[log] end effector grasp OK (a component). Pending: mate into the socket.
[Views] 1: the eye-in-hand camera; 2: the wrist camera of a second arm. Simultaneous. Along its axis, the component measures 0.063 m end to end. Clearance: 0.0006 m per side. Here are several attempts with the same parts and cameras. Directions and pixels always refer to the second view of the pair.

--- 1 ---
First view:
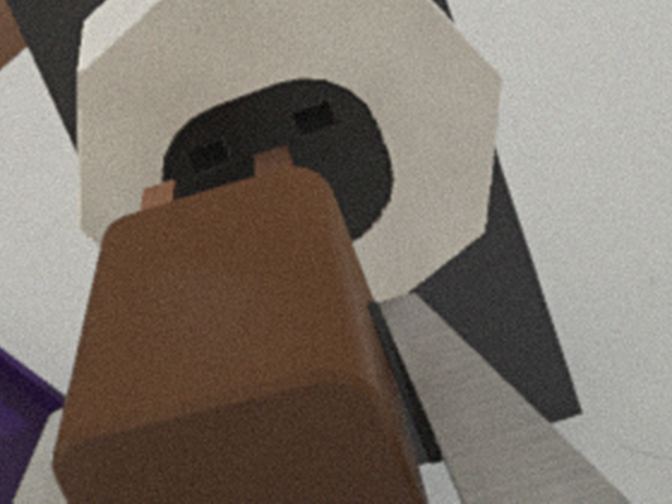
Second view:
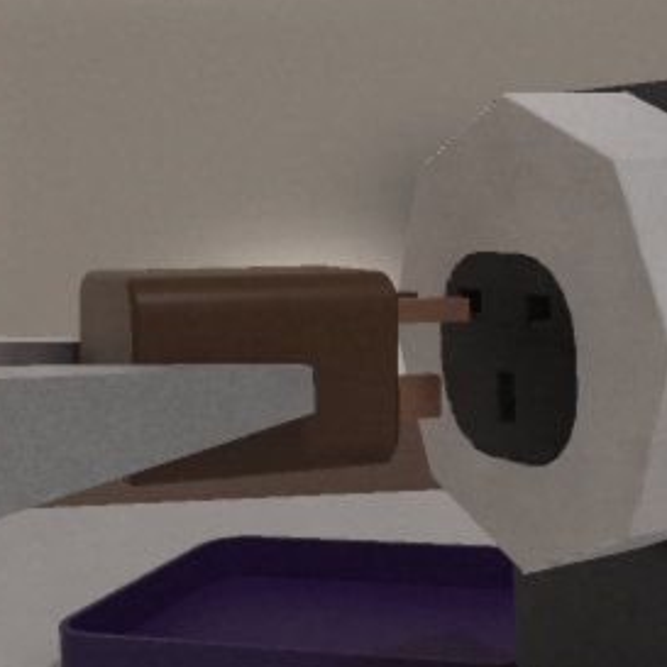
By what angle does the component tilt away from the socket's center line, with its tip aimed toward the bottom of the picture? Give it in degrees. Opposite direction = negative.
3.5
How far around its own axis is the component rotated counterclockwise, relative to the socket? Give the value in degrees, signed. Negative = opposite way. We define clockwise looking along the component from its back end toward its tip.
0.0
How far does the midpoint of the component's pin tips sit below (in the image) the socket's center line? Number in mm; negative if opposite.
-1.9
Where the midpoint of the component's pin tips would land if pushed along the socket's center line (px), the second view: (474, 350)

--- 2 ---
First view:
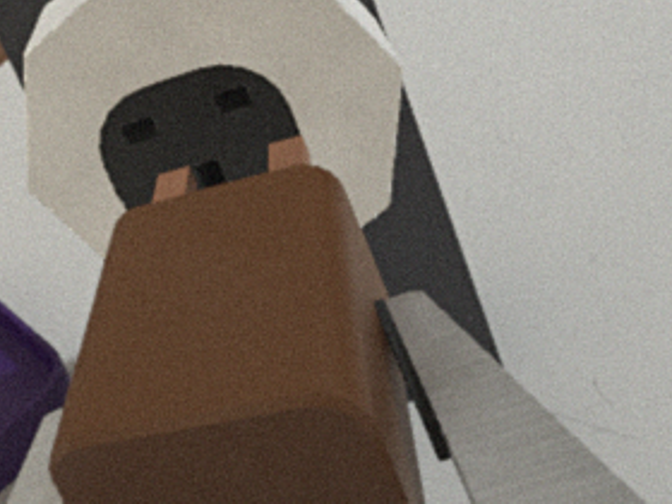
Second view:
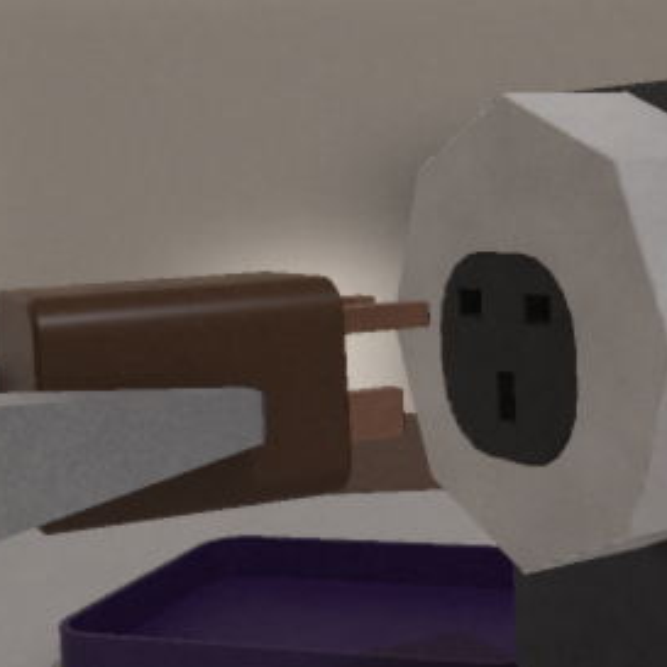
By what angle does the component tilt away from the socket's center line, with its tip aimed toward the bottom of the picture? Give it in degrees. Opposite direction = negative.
1.1
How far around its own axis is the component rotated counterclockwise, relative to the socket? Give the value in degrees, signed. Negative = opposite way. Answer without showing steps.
1.0
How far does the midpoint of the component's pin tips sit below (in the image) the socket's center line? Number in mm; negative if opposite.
-0.9
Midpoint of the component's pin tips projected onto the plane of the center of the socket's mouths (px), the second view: (535, 348)

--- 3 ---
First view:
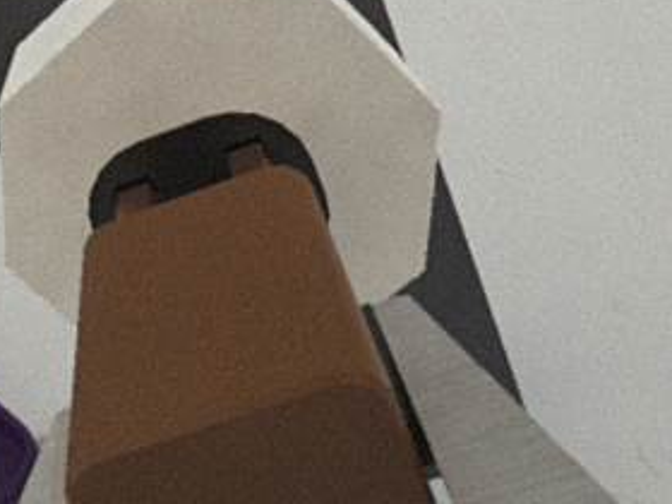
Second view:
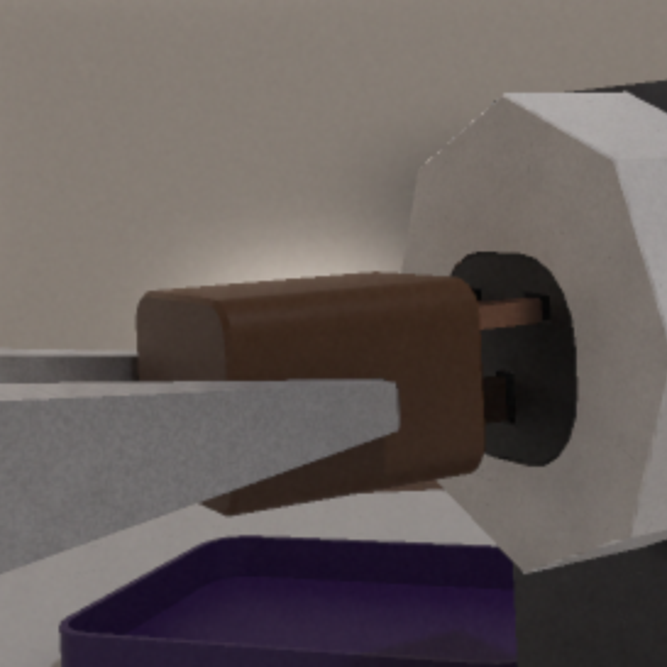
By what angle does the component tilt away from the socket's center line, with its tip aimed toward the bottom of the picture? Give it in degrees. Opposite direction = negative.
0.0
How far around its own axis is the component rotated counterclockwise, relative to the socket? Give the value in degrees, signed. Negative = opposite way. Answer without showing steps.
0.0
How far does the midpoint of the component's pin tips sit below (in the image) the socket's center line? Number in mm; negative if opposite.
0.0
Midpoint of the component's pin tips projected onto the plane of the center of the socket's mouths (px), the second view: (504, 357)

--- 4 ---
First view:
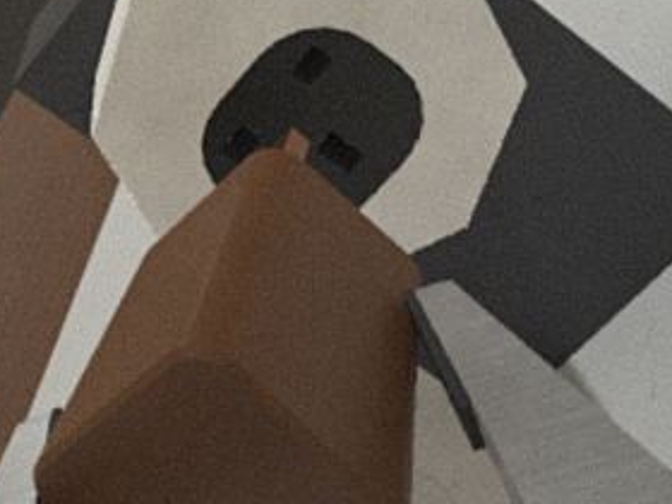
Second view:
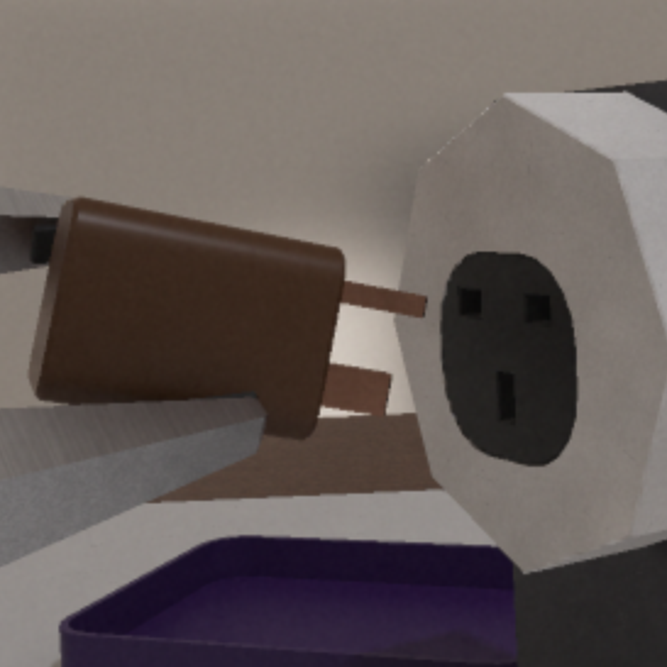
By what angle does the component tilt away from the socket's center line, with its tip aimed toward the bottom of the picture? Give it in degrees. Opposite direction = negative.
16.2
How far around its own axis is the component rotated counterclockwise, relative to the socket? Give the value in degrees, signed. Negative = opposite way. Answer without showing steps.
-0.3
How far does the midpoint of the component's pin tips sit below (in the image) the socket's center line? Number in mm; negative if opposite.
-3.0
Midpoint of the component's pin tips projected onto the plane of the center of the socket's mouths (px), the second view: (474, 344)

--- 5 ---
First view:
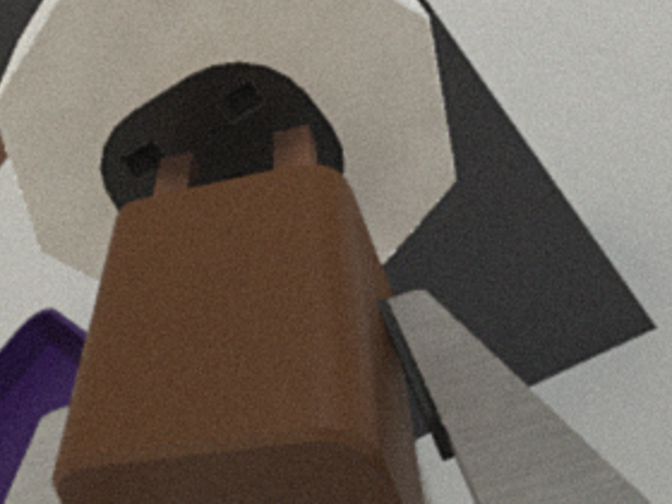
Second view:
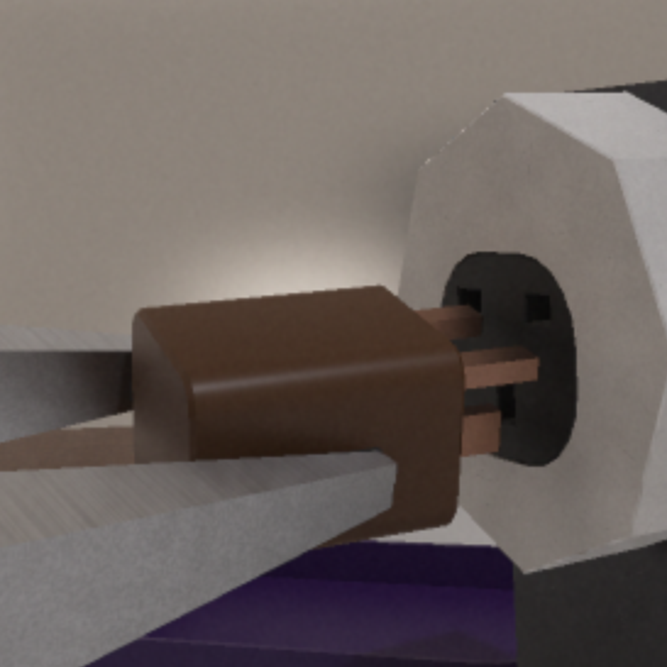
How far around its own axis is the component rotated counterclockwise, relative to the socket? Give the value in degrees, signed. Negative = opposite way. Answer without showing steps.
-15.0
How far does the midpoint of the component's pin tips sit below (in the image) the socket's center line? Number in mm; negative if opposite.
5.7
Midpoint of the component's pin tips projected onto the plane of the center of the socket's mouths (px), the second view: (516, 386)

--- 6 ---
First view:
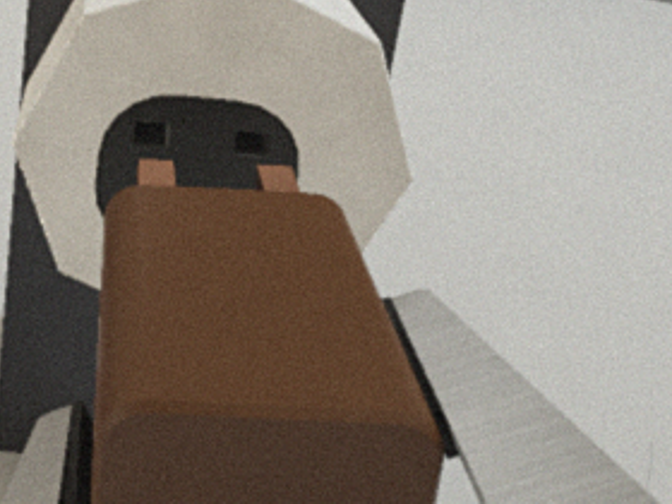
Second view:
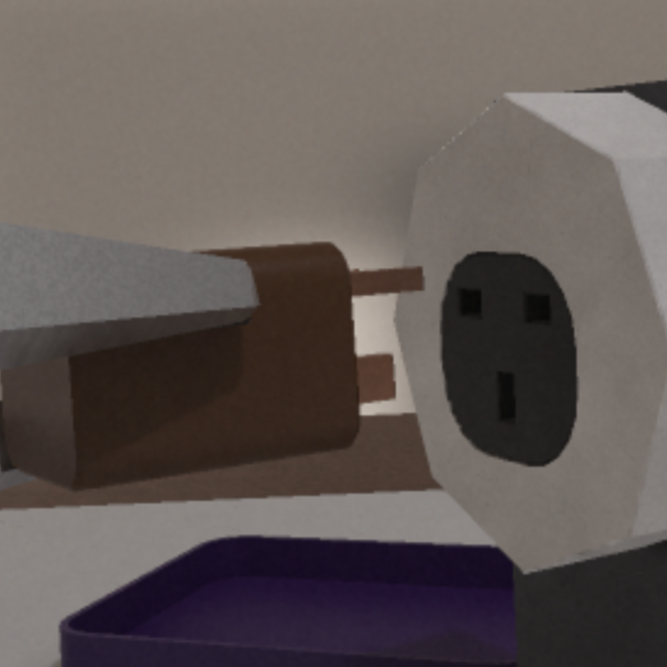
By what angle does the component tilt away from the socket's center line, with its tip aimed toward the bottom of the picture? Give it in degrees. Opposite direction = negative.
0.0
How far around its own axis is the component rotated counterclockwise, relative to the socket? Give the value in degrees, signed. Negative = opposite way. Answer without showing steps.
3.0
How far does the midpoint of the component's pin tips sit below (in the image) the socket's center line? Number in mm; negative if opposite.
-6.8
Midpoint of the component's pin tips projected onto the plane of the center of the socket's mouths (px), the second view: (501, 320)
